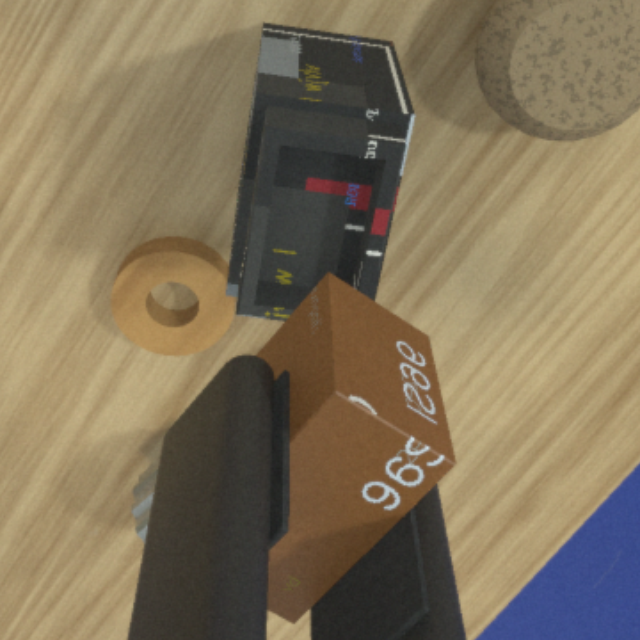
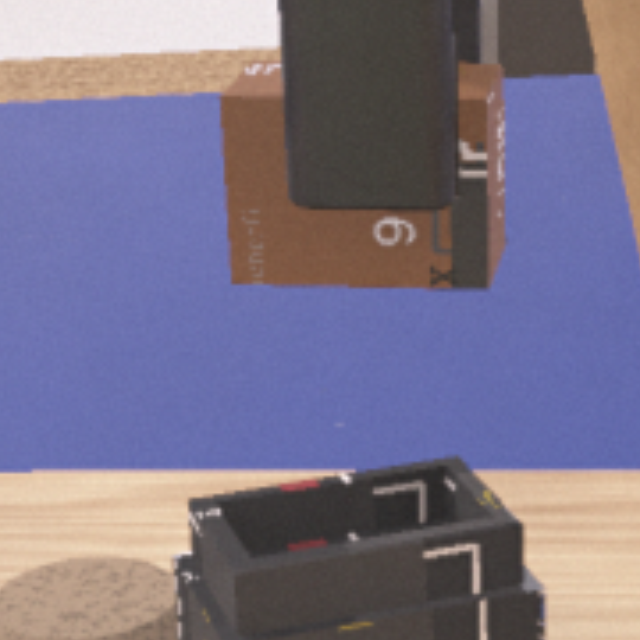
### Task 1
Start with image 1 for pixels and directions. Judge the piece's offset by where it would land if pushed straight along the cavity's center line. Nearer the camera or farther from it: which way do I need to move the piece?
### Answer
Nearer the camera.

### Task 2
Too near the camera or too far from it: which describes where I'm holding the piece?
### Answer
Too far from it.

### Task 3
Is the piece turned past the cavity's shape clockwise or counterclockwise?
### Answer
clockwise

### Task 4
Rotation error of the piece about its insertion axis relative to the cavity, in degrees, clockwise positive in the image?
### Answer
+28

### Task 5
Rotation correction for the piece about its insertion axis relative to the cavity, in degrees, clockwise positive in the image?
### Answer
-28

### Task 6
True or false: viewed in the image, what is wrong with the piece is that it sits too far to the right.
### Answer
False

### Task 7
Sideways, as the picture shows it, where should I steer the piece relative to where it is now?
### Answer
Further right

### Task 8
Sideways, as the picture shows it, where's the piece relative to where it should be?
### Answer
Too far left
